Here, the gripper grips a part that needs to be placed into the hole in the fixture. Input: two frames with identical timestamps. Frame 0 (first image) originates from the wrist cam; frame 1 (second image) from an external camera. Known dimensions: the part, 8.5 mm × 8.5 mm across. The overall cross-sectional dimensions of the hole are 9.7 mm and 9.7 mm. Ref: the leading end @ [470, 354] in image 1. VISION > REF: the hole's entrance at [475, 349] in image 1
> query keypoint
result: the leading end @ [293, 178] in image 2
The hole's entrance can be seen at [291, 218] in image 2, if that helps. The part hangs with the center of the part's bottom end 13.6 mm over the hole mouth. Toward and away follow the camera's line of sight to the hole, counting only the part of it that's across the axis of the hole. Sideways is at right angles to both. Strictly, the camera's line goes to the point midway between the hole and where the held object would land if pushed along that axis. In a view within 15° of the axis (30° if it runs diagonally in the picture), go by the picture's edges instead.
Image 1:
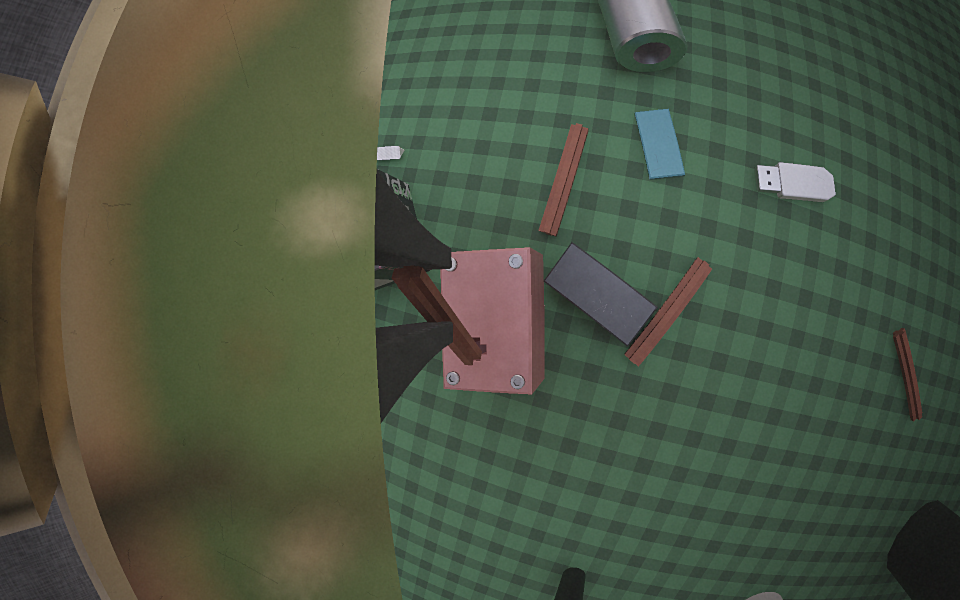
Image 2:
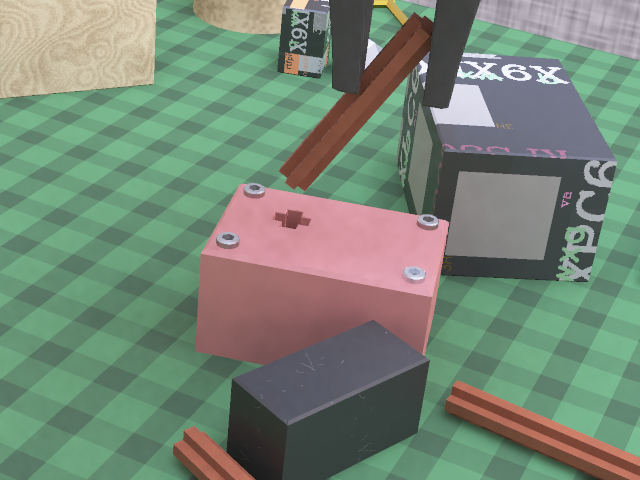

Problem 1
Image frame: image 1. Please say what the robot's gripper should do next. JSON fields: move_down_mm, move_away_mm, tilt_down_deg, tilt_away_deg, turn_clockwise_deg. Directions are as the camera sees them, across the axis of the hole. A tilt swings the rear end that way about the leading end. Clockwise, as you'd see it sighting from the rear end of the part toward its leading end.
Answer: {"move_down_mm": -1.3, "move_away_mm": 2.9, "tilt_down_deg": 28, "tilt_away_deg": 14, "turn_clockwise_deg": 0}
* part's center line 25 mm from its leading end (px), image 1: [447, 325]
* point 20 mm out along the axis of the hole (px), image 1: [456, 356]
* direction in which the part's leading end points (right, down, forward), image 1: [0.29, 0.51, 0.81]
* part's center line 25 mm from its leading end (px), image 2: [350, 112]
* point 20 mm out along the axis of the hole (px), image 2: [298, 151]
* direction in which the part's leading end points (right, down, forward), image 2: [-0.59, 0.63, 0.51]
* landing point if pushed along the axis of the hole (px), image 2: [288, 224]
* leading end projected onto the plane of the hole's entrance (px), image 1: [482, 349]

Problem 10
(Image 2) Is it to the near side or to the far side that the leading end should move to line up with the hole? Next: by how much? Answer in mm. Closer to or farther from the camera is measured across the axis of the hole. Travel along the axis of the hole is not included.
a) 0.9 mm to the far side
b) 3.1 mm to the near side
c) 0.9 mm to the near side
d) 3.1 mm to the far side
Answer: d

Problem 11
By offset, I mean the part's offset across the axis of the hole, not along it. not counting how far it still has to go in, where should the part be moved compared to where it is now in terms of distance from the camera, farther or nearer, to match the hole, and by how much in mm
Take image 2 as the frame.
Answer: farther, 3.1 mm

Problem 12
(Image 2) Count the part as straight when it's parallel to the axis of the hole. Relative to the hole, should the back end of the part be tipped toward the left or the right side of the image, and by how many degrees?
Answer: Toward the left side, 31 degrees

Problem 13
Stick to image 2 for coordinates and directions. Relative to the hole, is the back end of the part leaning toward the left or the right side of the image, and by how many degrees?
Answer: Toward the right side, 31 degrees
